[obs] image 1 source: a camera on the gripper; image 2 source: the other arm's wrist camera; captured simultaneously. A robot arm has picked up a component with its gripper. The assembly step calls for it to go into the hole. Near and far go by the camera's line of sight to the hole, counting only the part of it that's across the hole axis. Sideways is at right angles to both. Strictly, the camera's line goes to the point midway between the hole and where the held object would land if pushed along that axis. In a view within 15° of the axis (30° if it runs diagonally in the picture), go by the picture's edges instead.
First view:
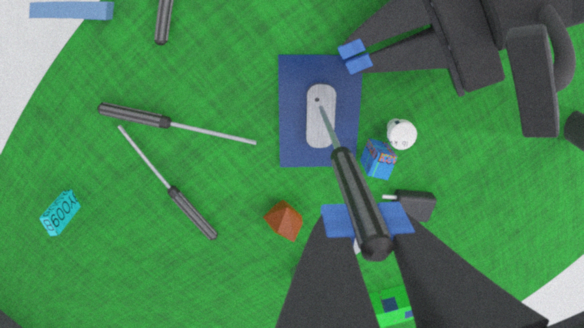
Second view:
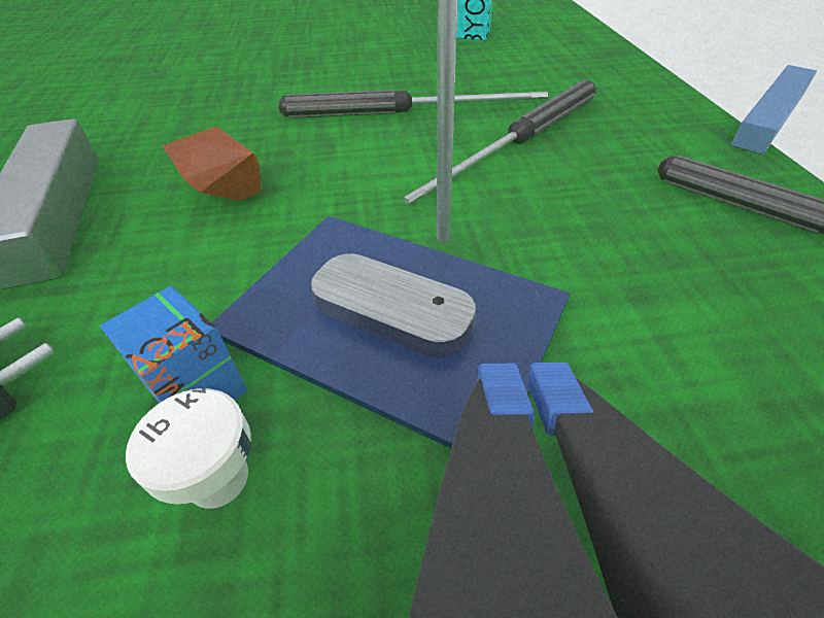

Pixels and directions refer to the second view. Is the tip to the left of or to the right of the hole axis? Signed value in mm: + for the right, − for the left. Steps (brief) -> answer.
Tip at (443,239), hole at (438,300)
Gap along the axis ≈ 26.7 mm
Pushed straight in, it lands at (442,302)
Its miss has a component of 3.6 px to the right
Scale that way ≈ 2.99 px/mm
Offset = 3.6 / 2.99 = 1.2 mm
Final answer: 1.2

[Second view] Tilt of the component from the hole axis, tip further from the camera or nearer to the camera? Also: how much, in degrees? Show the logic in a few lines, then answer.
If it were straight, the component would be seen about 52° from end-on
It's seen about 51° from end-on
Its back end leans 52 - 51 = 1° nearer to the camera, so its tip points further from the camera
Final answer: Further, 1 deg

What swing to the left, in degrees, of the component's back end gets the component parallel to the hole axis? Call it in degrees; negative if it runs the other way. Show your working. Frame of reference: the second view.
Tip at (443,239)
50 mm back along its center line: (446,58)
If it were straight, that would be at (447,57)
The difference has a component of 1.2 px to the left
At about 4.62 px/mm, that's 1.2 / 4.62 = 0.3 mm
Its back end leans asin(0.3 / 50) = 0° that way
Final answer: 0

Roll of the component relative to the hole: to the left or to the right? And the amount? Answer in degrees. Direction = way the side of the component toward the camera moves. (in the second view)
Hard to tell from this view: probably between 4 deg right and 33 deg right. I'd look again from closer, or from another side.
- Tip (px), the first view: (320,107)
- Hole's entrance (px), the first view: (317,99)
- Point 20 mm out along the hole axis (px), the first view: (319,106)
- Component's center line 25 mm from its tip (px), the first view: (325,118)
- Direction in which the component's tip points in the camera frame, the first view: [-0.05, -0.47, 0.88]
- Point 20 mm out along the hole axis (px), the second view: (439,255)
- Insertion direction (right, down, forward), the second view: [0.02, 0.69, 0.72]
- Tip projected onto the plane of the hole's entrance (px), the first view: (317,98)

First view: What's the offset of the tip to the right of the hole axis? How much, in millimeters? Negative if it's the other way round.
0.6

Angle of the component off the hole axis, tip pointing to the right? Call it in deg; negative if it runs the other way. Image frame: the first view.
-1

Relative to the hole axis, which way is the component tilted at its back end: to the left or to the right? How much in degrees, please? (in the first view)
Right, 1 deg
